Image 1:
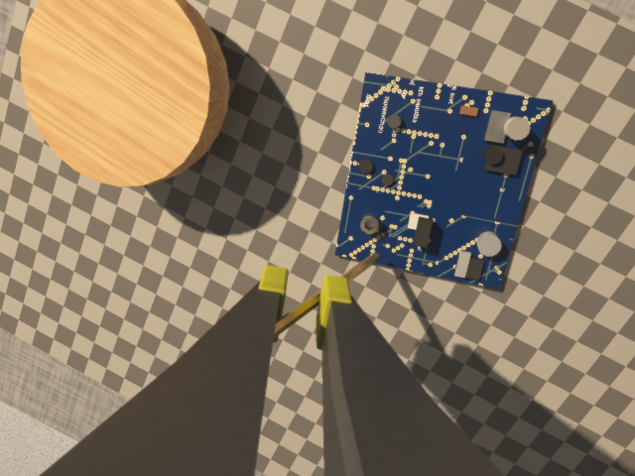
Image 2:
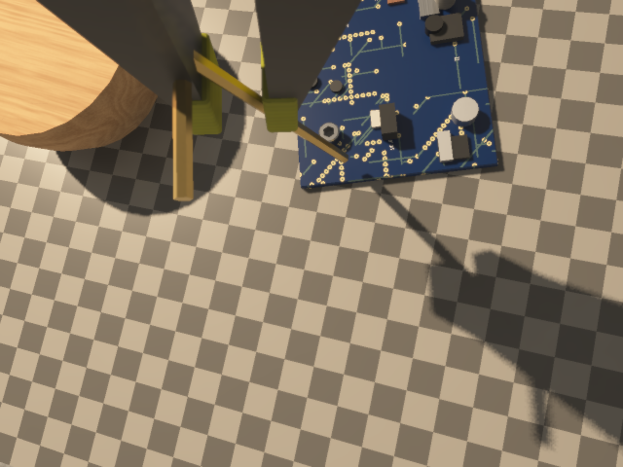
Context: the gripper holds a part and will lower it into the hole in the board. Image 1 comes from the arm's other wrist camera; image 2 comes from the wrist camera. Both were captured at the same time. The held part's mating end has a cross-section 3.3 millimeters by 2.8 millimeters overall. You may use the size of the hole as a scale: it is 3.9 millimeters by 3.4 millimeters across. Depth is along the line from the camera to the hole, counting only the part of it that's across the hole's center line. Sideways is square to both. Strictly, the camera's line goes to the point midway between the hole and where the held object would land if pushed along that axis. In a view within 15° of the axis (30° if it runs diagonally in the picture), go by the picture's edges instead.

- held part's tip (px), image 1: (376, 256)
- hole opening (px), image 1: (369, 225)
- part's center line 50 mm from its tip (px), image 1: (313, 301)
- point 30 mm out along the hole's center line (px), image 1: (358, 249)
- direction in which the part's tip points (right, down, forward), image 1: [0.45, -0.22, 0.87]
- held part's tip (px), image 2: (344, 158)
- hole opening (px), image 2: (328, 131)
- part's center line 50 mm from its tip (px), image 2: (258, 102)
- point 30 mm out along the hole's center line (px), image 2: (310, 91)
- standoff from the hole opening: 2.5 mm
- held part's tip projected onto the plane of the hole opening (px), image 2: (345, 160)
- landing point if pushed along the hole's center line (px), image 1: (376, 254)
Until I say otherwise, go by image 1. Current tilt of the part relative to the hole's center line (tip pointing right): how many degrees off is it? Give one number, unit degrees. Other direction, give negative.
+14.5
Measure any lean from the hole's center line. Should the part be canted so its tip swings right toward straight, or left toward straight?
Left
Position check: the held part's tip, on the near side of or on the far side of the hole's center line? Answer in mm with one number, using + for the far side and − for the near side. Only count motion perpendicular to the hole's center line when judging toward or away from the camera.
+9.5
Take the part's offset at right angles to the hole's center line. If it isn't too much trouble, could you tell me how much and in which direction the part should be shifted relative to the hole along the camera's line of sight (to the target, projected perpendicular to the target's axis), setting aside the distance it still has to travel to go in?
9.5 mm toward the camera
